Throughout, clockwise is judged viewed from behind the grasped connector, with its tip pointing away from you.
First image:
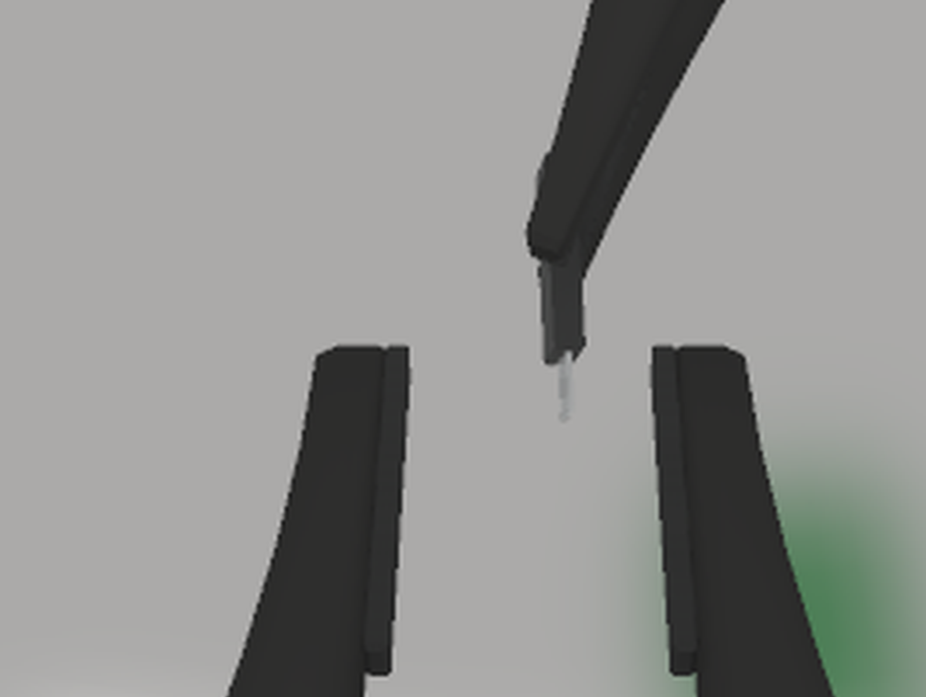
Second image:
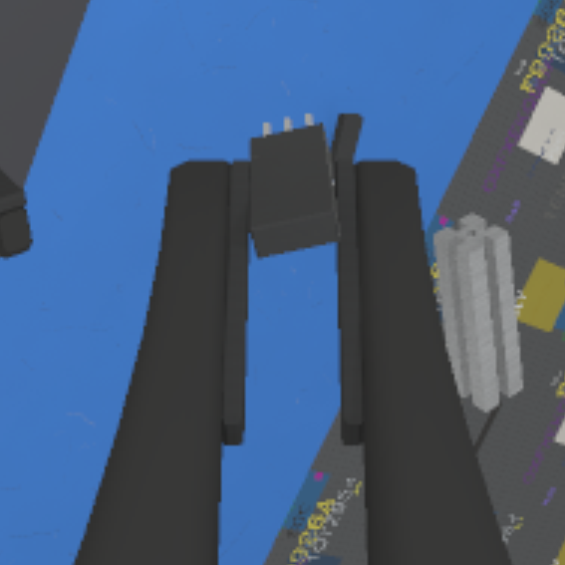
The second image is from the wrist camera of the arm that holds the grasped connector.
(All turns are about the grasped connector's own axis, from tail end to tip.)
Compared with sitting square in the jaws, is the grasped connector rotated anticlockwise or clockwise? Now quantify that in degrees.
anticlockwise, 13°
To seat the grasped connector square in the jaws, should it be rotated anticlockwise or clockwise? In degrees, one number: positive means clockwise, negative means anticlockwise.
13
